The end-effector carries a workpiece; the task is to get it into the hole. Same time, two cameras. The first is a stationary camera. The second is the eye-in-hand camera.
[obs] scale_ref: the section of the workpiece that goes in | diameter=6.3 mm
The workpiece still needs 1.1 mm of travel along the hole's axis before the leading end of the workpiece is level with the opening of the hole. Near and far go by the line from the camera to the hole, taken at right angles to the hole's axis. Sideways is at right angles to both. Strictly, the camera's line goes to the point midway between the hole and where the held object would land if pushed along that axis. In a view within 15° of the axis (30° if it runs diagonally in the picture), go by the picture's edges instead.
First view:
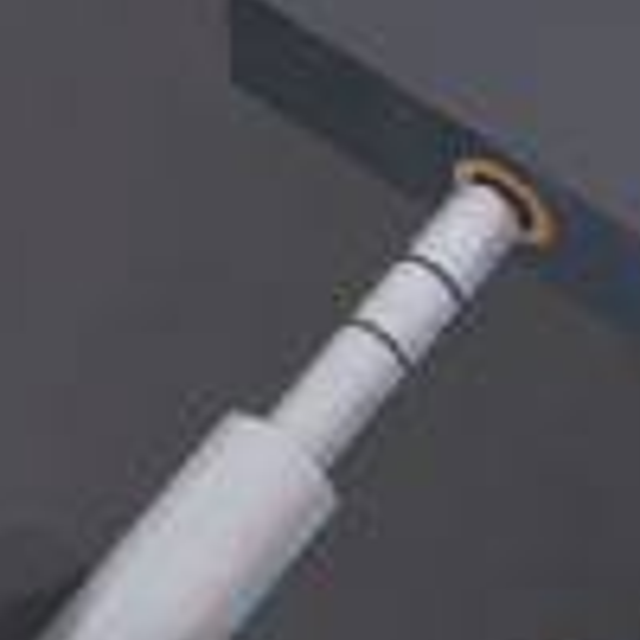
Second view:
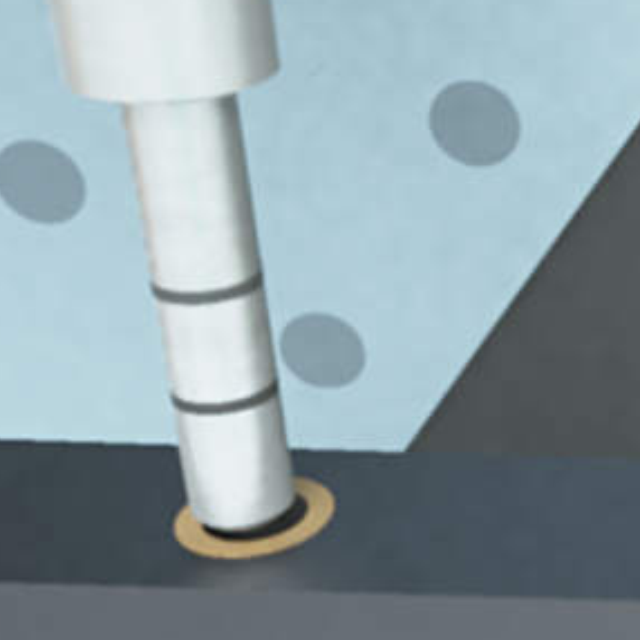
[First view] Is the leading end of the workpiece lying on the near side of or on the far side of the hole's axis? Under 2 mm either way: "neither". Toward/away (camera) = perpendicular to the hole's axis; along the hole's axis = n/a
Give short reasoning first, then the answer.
The first view: tip at (495, 203), hole at (502, 201)
The second view: tip at (245, 512), hole at (255, 515)
Let g be the gap along the axis, d the offset away from the first view's camera, and s the offset to the right in the first view
s ≈ -0.4 mm
In the first view it looks 0.5 mm out along the axis: 0.91 g + 0.41 d = 0.5
In the second view it looks -0.6 mm across the axis (right is positive): 0.68 d - 0.74 s = -0.6
Solving: g = 1.1 mm, d = -1.3 mm
Answer: neither
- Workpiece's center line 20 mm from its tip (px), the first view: (352, 375)
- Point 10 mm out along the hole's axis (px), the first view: (432, 286)
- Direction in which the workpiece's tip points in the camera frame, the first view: [0.61, -0.67, 0.41]
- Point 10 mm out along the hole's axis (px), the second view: (234, 383)
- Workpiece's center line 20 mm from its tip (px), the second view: (199, 231)
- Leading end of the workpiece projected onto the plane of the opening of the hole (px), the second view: (247, 526)
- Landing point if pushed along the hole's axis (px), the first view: (503, 194)
